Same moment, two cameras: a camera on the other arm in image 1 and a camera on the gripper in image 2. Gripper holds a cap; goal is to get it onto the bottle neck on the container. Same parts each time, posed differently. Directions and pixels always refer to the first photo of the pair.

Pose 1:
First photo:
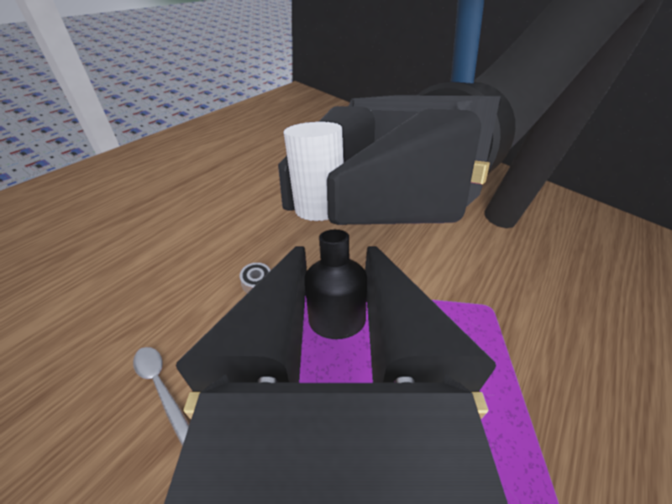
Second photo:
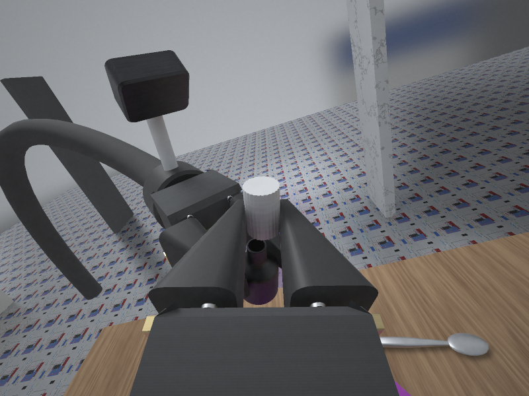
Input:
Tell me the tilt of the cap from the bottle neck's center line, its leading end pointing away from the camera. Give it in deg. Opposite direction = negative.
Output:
4
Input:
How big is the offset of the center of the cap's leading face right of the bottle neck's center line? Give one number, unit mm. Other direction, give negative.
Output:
-5
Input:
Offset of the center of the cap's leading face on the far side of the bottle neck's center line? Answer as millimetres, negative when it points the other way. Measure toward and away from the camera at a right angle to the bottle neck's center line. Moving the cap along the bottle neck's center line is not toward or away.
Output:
1
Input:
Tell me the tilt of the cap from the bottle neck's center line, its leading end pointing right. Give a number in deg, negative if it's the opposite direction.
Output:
2

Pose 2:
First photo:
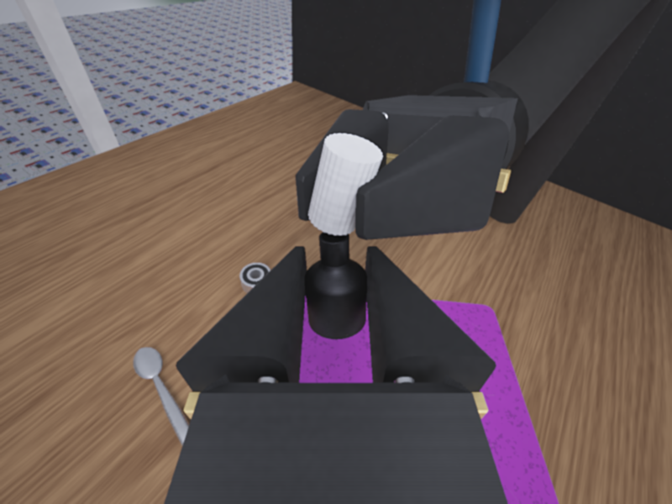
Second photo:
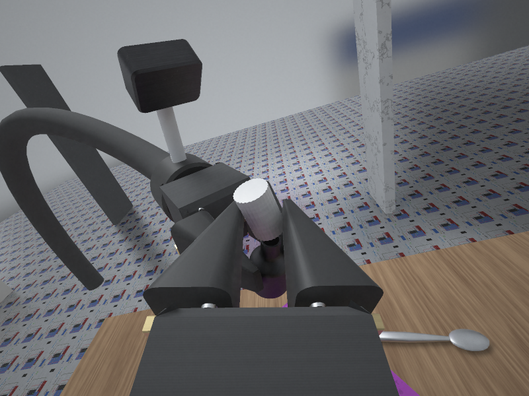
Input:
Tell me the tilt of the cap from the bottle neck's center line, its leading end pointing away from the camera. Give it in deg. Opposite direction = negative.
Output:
13
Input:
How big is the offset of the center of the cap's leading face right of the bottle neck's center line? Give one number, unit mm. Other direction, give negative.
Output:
0
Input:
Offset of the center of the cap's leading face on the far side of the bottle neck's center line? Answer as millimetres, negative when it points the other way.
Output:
-2
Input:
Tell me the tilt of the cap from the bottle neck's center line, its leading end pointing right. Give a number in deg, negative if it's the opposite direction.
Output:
-15

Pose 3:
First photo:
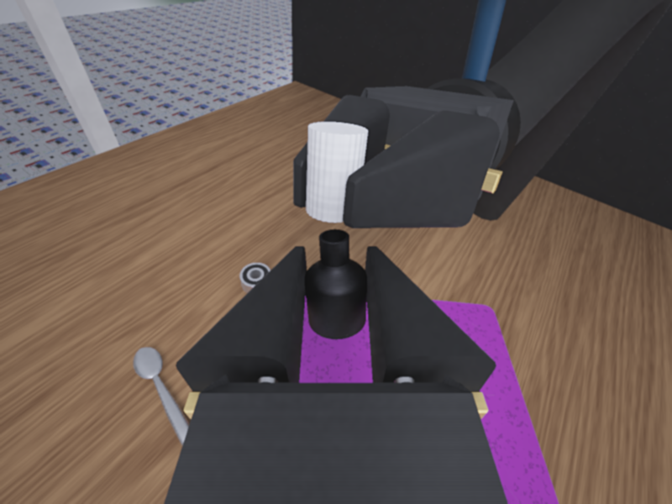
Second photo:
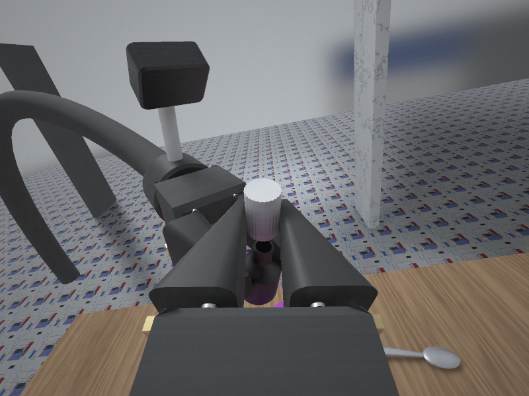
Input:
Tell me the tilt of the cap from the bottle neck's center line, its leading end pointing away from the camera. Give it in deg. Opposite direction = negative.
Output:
1
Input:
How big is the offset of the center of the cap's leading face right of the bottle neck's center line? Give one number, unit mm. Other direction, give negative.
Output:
0
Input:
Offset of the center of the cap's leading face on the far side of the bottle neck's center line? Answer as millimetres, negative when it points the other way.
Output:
-3
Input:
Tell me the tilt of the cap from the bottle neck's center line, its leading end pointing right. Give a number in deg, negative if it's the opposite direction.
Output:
-6

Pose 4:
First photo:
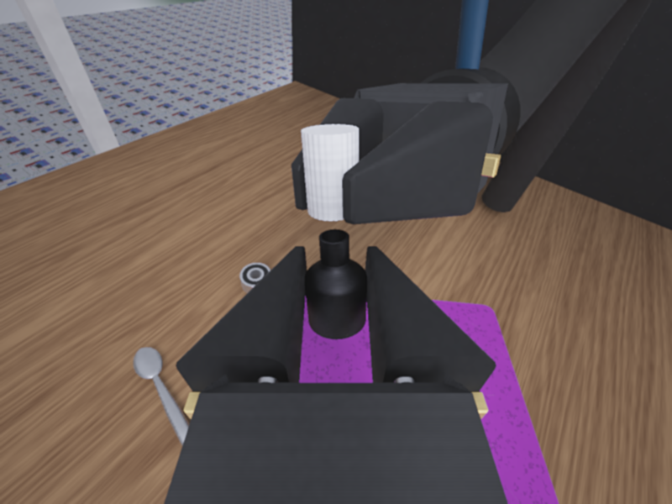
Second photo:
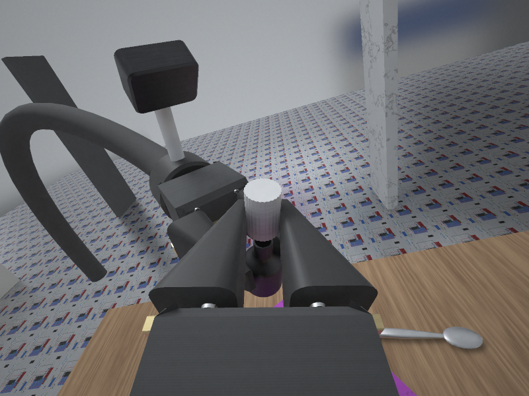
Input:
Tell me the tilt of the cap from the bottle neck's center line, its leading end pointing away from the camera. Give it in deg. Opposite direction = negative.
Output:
0
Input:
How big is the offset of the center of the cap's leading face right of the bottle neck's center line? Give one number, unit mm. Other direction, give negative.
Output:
0
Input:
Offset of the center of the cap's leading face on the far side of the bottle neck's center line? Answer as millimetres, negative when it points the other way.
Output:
0
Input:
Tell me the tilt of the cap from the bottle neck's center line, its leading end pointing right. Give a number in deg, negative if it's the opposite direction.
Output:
0

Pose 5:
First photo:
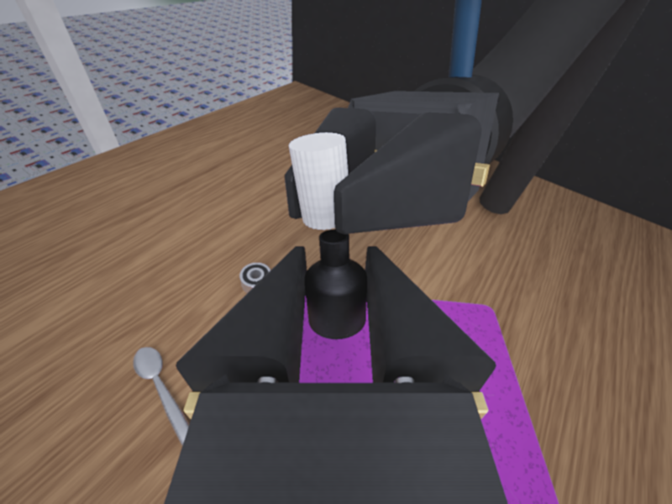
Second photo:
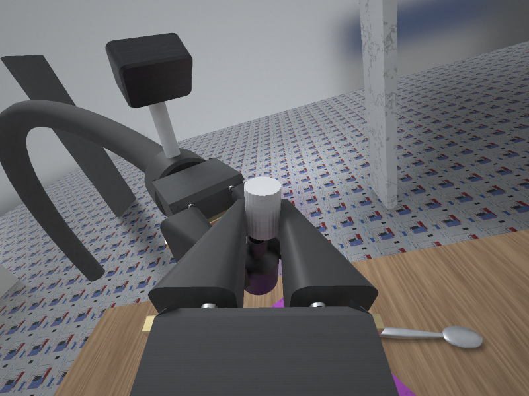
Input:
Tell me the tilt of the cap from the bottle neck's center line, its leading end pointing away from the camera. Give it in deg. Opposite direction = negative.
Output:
5
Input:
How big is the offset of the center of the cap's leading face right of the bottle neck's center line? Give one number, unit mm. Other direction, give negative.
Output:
-2
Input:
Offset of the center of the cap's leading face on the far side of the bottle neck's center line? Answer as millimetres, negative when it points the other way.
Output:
2
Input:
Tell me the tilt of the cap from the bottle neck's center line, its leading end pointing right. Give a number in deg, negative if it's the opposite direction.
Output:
4
